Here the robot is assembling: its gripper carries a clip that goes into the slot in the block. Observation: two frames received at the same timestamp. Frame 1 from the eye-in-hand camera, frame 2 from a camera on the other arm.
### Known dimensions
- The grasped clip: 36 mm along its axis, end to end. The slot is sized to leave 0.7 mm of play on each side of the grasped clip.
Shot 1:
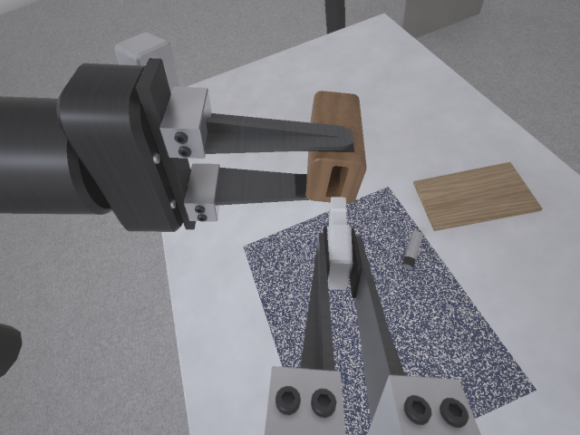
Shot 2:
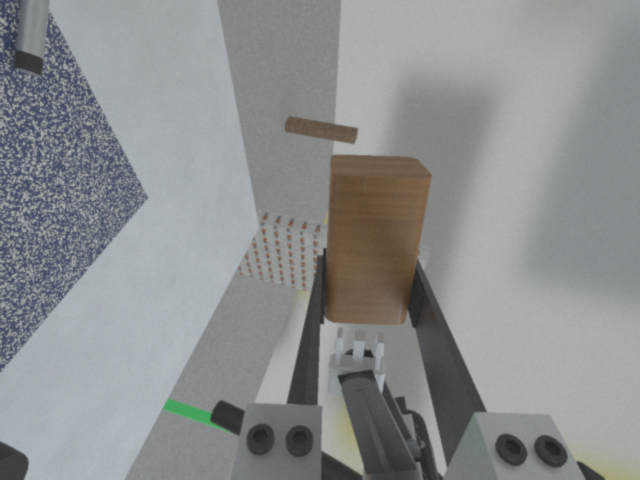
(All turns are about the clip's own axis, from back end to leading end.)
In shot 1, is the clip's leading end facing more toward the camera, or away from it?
away
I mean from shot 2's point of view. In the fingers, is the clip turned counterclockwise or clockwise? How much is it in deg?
clockwise, 3 degrees
